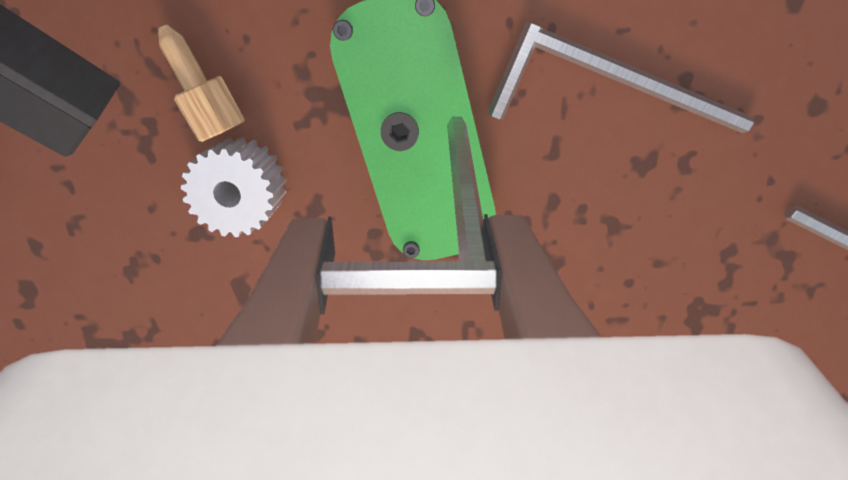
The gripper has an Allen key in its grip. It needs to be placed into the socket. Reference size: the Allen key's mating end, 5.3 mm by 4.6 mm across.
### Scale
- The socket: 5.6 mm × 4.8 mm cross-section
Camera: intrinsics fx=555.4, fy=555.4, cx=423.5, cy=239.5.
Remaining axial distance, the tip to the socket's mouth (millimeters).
Can't tell exactly when looking along the axis: roughly 1 to 19 mm. A look from the side would help.

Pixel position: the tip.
(456, 124)

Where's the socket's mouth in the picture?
(399, 132)

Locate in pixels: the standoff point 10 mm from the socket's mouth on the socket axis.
(396, 140)

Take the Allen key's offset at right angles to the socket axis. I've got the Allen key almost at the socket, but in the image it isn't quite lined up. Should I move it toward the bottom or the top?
bottom

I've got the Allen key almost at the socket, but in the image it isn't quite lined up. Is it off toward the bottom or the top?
top

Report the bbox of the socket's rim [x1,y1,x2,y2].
[390, 123, 408, 141]

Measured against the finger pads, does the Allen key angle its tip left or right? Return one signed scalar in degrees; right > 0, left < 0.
+2

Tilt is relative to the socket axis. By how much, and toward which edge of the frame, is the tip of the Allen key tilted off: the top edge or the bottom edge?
8° toward the top edge

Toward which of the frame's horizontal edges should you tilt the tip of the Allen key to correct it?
Toward the bottom edge

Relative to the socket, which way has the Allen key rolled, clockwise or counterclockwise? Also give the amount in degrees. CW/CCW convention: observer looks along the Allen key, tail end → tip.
Clockwise, 15 deg

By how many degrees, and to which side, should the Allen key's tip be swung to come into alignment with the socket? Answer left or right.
2 degrees, right

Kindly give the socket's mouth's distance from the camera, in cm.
16.5 cm

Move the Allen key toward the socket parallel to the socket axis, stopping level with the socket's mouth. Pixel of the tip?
(456, 117)

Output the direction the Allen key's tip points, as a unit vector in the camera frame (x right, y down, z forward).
[0.00, -0.53, 0.85]
